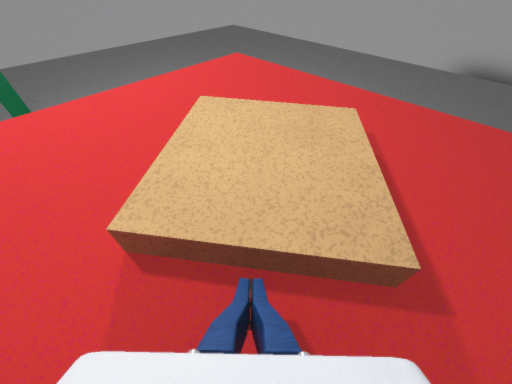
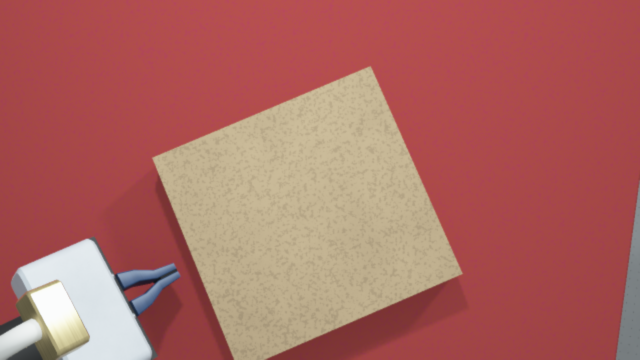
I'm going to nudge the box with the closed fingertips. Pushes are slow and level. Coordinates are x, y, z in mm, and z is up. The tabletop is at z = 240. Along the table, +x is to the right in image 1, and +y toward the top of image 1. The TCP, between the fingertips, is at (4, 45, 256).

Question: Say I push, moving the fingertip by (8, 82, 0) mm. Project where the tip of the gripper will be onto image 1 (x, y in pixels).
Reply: (262, 187)

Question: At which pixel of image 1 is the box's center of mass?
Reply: (268, 162)

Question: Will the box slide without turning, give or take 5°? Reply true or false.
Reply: true
